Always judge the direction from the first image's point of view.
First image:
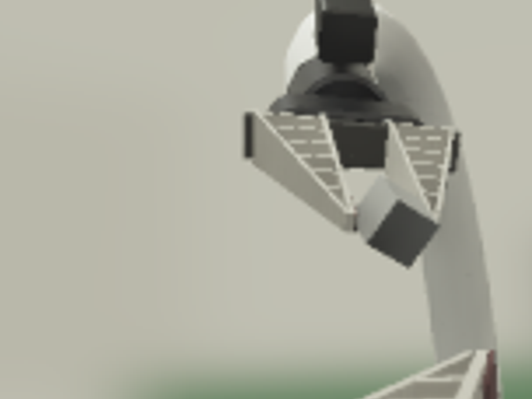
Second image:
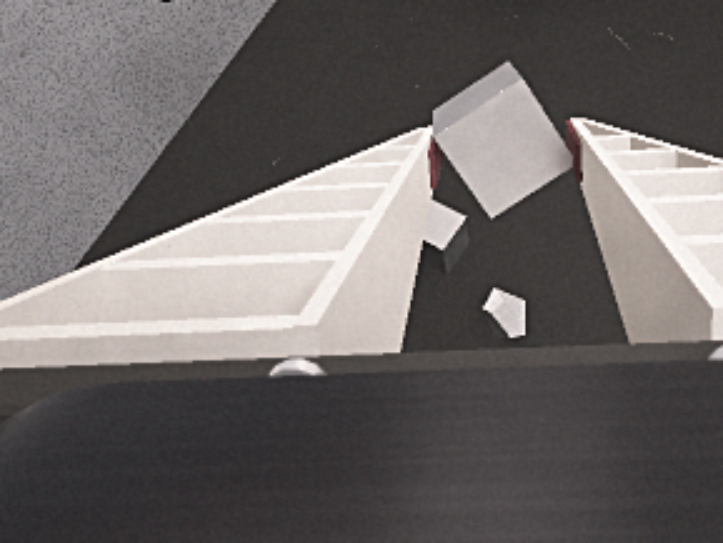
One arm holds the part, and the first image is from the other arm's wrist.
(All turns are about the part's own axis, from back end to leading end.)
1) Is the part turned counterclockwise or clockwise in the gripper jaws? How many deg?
clockwise, 30°
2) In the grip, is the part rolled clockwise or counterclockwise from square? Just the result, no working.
clockwise
